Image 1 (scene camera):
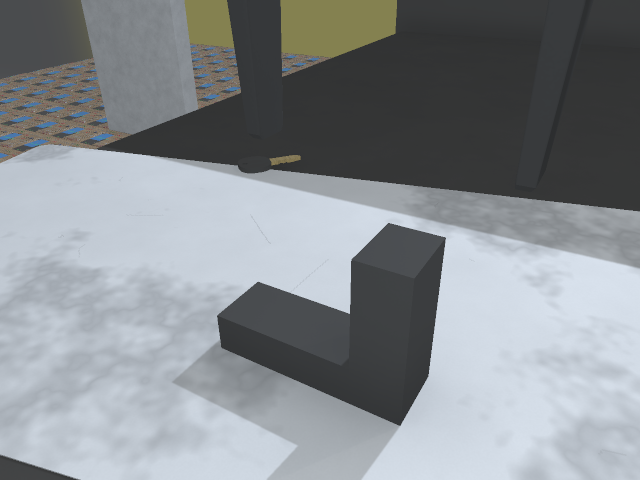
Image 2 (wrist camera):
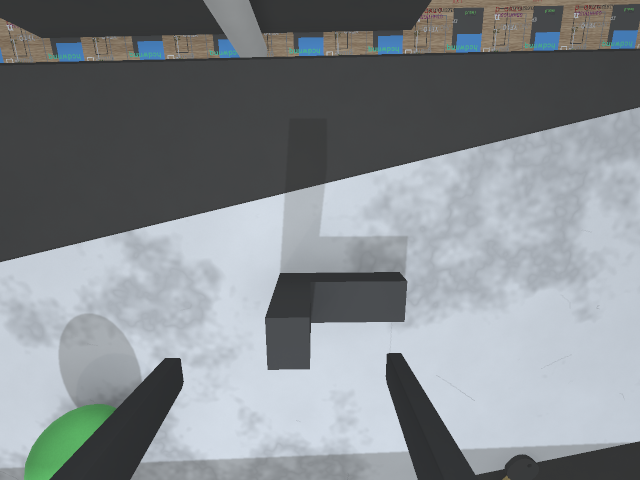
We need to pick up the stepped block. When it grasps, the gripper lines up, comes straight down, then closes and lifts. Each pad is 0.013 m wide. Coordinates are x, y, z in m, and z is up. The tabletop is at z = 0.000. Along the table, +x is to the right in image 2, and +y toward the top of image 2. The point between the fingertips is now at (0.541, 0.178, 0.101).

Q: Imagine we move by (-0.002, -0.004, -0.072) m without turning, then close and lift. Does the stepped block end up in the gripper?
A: Yes

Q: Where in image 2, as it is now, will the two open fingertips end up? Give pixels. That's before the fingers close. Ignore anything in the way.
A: (231, 297) and (354, 295)

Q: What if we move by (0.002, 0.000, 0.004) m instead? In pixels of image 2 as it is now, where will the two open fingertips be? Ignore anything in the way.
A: (183, 376) and (394, 371)

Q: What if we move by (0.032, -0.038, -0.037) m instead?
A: (283, 386) and (426, 382)

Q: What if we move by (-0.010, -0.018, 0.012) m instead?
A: (141, 439) and (361, 433)

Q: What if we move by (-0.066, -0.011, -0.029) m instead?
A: (67, 352) and (229, 349)

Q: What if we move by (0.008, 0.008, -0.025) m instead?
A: (222, 317) and (390, 313)

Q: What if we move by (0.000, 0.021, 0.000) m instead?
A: (175, 316) and (389, 311)

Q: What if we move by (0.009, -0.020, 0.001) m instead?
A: (209, 418) and (407, 413)
